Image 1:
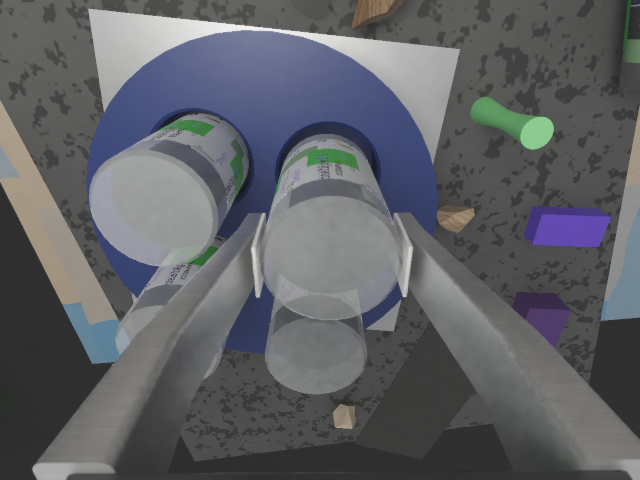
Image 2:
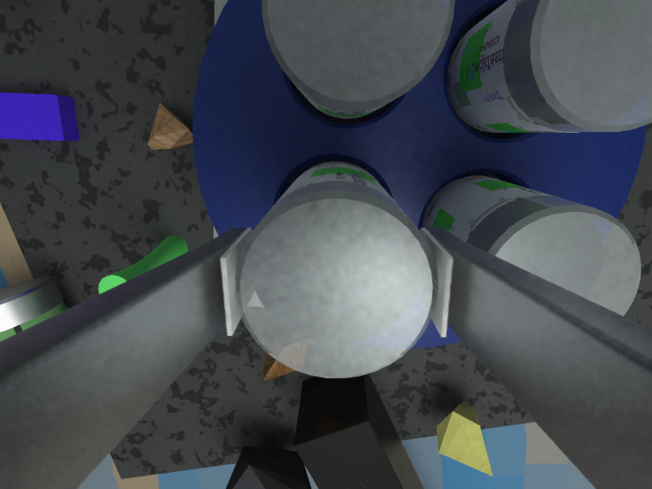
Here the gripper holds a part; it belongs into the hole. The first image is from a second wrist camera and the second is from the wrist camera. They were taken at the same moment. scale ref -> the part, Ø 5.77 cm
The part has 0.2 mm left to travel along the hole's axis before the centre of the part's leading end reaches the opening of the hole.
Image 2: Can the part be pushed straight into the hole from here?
Yes. It's lined up and straight, so push it straight in.
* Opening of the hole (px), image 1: (327, 175)
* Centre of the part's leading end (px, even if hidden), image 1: (326, 178)
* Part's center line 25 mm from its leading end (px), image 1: (326, 191)
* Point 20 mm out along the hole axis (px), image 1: (328, 186)
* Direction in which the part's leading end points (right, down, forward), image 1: [-0.01, -0.46, 0.89]
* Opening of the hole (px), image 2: (333, 216)
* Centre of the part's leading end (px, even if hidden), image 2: (335, 214)
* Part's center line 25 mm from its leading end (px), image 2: (335, 224)
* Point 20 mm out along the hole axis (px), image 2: (333, 225)
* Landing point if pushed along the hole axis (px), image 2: (335, 214)
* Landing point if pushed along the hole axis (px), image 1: (326, 178)
